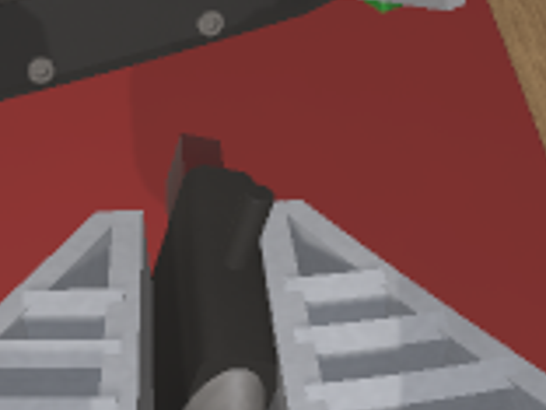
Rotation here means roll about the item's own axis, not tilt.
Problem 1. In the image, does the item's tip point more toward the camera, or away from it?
away
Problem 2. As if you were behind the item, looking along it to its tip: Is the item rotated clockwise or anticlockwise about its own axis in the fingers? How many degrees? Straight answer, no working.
clockwise, 17.6 deg
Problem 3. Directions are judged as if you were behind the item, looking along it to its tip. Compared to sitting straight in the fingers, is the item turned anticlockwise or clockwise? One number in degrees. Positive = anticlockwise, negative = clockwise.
-17.6
